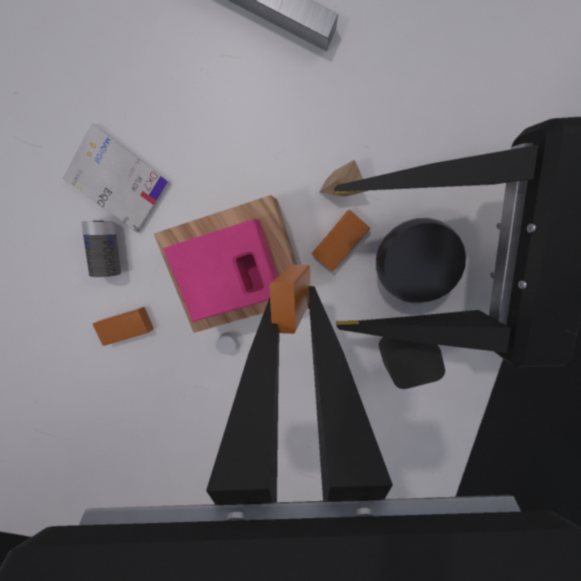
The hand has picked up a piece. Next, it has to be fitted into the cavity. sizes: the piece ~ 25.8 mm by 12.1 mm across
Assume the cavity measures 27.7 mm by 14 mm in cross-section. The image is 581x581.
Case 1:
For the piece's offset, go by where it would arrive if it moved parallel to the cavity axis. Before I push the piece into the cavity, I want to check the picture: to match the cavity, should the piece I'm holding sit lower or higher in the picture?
higher

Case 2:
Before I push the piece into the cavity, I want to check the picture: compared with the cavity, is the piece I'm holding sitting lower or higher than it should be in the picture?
lower

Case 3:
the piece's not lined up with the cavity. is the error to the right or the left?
to the right

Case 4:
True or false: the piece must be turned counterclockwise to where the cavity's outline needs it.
True

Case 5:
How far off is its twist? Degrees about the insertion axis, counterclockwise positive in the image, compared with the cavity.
-15.6

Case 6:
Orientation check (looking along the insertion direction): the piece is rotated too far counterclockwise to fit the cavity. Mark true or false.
False

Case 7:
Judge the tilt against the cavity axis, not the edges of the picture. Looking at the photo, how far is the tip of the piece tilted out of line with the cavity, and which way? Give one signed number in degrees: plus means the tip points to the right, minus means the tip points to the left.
8.4°

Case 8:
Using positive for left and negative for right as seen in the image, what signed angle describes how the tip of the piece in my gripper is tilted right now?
-8.4°

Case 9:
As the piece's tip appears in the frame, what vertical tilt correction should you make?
Tip tilted down

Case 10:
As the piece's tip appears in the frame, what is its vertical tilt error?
Tip tilted up
